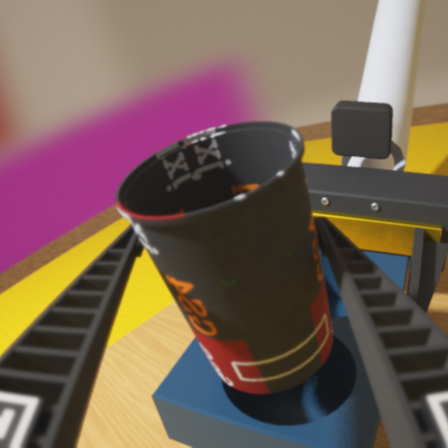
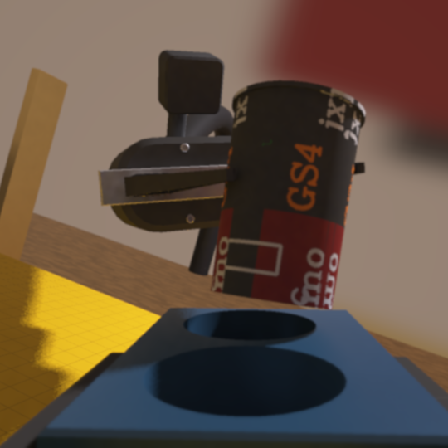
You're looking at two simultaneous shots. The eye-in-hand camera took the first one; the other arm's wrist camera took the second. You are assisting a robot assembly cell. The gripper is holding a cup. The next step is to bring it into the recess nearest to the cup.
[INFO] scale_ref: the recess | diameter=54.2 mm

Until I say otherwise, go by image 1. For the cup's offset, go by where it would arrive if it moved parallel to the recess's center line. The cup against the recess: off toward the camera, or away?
away

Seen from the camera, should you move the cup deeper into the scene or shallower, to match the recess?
Shallower

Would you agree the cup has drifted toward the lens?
No

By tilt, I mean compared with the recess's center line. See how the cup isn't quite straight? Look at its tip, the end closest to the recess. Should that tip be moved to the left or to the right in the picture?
Left

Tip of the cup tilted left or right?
Right

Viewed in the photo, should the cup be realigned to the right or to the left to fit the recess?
Right

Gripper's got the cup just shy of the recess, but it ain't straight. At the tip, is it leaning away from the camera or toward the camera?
Away
